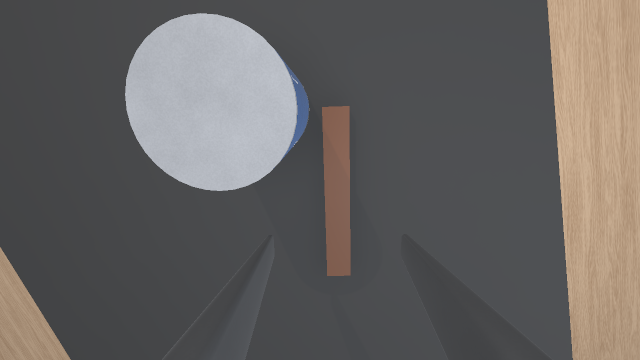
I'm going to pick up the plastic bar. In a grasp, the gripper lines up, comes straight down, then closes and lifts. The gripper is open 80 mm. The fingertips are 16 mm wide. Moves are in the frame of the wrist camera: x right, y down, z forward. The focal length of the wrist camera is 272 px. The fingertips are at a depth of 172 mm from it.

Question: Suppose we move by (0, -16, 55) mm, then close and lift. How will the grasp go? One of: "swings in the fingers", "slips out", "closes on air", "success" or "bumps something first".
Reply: closes on air
